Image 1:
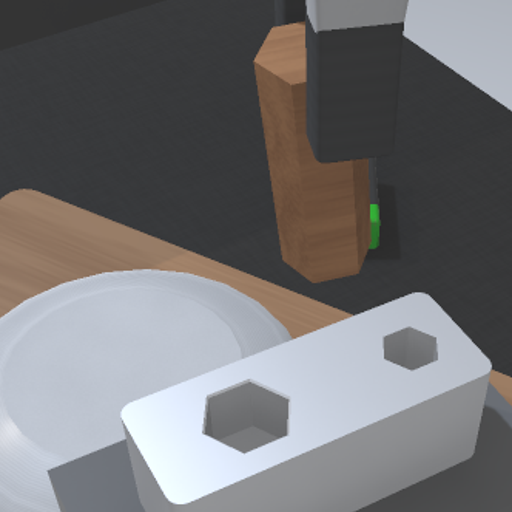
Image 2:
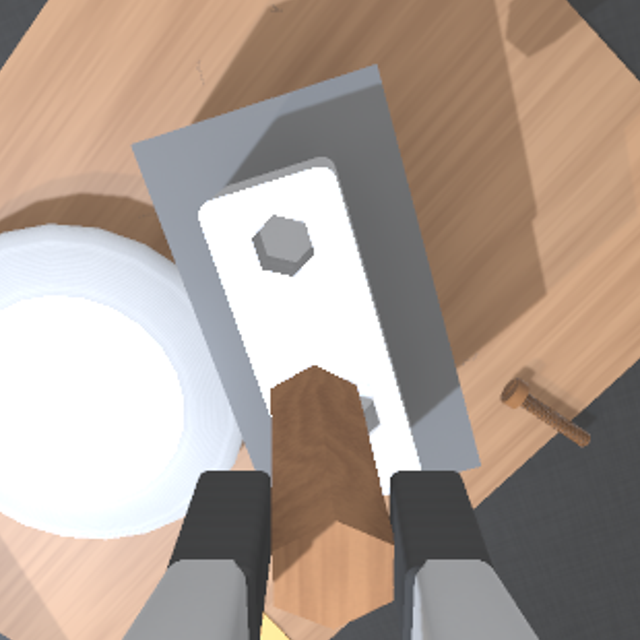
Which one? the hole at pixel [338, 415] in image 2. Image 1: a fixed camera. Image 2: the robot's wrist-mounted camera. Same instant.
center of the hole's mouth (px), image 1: (247, 414)
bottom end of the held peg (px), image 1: (327, 250)
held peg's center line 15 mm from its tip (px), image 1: (321, 190)
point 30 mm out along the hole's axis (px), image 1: (239, 313)
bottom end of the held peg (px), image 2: (314, 408)
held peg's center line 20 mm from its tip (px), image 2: (321, 471)
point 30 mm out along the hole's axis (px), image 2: (340, 476)
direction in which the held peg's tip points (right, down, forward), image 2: [-0.08, -0.44, 0.90]
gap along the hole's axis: 38.4 mm
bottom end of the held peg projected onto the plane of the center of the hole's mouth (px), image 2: (317, 341)
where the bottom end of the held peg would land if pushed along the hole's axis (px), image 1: (324, 385)
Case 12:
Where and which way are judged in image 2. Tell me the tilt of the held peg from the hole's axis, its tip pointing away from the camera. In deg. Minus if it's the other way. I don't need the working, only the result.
-5.7
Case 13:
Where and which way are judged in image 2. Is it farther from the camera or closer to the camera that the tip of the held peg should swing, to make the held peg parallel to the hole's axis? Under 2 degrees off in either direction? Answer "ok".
farther
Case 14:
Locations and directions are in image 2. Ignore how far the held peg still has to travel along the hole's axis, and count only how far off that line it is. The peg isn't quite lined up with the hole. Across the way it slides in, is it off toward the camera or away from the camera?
toward
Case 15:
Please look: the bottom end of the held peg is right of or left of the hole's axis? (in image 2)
left
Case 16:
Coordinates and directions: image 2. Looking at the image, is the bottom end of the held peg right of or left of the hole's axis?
left
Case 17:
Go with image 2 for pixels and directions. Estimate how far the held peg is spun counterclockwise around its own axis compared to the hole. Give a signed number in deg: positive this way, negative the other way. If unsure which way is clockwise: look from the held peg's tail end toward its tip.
-16.9
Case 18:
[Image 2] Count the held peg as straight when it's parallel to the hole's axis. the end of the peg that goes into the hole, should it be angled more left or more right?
right
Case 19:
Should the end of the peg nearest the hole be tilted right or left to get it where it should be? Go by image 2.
right
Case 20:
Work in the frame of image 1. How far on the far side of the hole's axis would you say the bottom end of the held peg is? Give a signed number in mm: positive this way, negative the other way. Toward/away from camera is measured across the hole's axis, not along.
+7.9
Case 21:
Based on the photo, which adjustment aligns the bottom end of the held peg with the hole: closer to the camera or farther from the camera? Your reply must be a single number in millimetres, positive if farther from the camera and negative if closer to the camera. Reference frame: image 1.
-7.9
